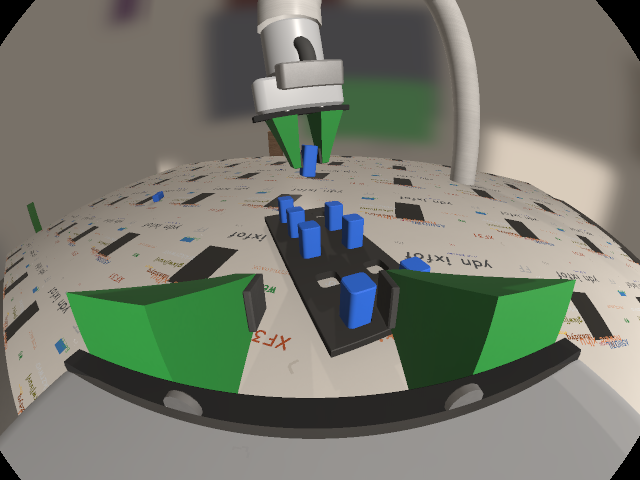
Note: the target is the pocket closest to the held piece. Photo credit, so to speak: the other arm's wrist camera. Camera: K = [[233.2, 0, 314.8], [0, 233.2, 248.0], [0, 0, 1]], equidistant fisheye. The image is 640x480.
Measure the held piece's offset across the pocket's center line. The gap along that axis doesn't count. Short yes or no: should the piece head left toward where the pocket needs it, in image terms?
No

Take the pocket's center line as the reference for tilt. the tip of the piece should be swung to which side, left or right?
right

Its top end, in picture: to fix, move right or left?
left

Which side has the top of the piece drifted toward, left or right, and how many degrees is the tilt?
Right, 6.9°
